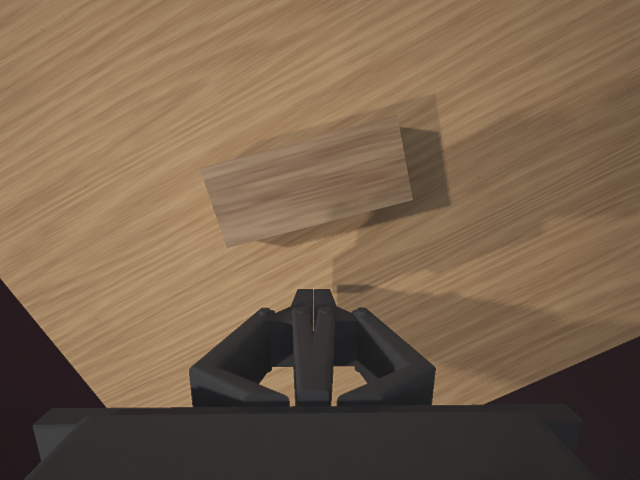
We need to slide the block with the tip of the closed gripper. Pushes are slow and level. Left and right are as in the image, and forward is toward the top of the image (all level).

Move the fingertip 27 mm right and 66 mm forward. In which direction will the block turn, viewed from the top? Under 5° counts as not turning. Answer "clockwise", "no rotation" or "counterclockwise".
counterclockwise

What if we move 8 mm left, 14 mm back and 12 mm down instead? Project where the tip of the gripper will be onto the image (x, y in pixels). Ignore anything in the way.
(299, 321)
